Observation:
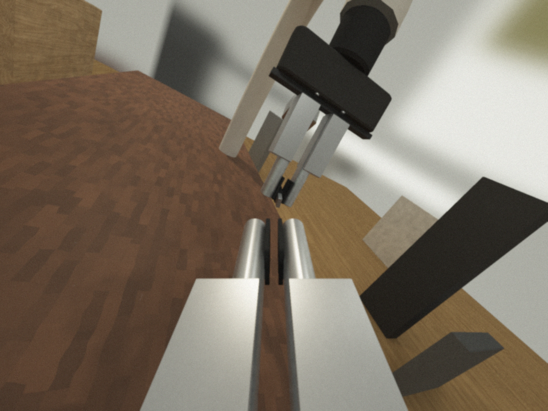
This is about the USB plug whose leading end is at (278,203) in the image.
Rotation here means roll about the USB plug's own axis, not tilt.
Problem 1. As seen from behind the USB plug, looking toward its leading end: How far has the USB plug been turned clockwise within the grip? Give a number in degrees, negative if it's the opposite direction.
16
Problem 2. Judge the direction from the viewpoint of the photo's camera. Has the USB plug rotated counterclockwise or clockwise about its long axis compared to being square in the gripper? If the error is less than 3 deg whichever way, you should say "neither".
counterclockwise
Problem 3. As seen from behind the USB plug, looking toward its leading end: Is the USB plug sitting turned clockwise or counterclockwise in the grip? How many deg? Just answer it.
16 deg clockwise
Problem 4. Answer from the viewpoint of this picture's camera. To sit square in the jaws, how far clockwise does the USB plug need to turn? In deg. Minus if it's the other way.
16
